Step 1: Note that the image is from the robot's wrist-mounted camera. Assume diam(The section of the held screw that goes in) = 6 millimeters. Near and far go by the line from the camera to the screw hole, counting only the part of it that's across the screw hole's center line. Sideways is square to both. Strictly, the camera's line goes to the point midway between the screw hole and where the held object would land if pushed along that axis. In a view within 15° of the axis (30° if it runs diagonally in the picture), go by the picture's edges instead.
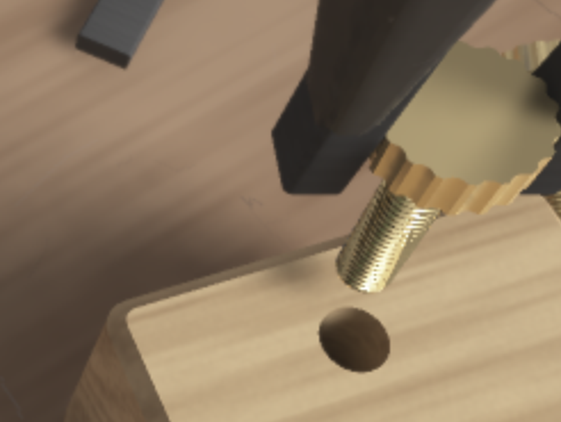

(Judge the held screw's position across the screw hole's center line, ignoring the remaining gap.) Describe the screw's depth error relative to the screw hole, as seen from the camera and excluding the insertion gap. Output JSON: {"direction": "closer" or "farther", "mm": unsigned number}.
{"direction": "farther", "mm": 4.7}
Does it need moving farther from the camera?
No.
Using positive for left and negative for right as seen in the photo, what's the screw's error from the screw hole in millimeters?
+4.2 mm
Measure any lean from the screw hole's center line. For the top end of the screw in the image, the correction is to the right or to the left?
right
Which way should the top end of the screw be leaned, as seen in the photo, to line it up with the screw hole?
Right
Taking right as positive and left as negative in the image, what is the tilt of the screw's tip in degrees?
4°
